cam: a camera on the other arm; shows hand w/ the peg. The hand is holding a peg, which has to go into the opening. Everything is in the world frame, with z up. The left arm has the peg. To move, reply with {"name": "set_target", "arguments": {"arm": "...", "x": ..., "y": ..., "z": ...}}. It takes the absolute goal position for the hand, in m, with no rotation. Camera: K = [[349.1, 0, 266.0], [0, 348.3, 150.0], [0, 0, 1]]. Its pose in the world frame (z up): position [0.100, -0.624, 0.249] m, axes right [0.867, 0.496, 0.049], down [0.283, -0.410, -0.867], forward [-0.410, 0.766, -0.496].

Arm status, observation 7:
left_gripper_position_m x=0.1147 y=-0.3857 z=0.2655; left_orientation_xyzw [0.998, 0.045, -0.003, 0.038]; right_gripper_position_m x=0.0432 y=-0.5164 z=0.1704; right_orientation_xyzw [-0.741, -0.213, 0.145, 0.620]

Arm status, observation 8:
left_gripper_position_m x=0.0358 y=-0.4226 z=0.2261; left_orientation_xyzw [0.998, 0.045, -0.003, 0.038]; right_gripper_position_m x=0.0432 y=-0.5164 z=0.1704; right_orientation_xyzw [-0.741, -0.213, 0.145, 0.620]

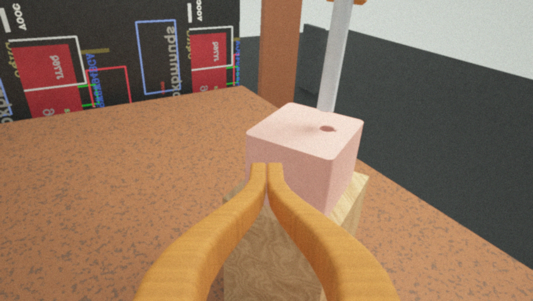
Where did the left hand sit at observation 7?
x=0.1147 y=-0.3857 z=0.2655
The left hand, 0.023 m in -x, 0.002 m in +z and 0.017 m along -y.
{"name": "set_target", "arguments": {"arm": "left", "x": 0.0128, "y": -0.4396, "z": 0.2281}}
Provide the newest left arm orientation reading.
[0.998, 0.045, -0.003, 0.038]
